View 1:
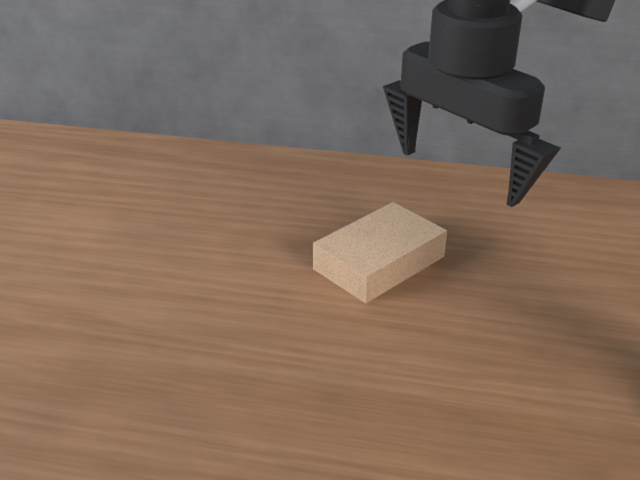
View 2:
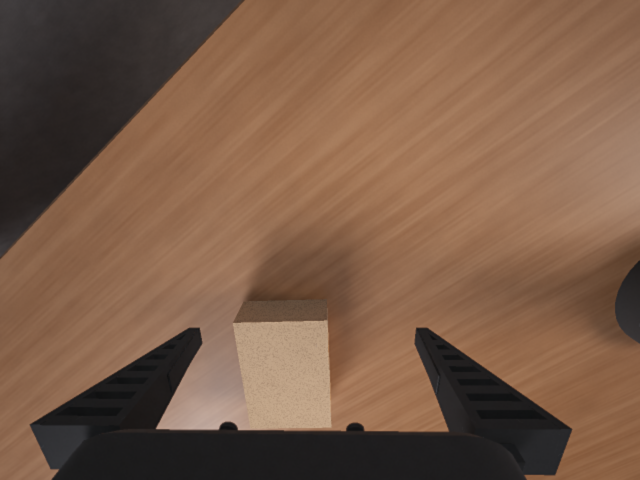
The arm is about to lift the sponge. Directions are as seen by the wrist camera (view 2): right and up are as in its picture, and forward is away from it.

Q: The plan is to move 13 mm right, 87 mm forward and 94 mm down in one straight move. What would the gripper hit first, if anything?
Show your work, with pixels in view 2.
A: Path of the gripper's tip: [307, 335] to [329, 419]
Height above the table: 64 mm to 12 mm
After 97 mm, a finger hits the sponge at [251, 400].
Answer: The sponge

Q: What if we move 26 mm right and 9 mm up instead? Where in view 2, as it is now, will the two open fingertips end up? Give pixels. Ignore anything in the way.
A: [255, 317] and [470, 317]

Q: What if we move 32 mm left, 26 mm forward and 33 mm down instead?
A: [164, 379] and [343, 379]
